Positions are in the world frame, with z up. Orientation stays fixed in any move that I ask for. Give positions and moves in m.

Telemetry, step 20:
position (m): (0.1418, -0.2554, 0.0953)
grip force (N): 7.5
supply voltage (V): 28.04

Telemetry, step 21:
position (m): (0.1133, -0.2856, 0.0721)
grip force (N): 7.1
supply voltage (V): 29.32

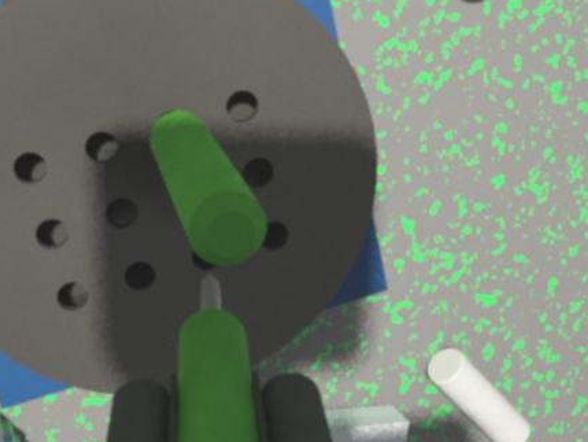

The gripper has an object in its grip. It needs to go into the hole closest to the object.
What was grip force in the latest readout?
7.1 N
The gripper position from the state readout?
(0.1133, -0.2856, 0.0721)
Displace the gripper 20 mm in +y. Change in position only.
(0.0000, 0.0200, 0.0000)
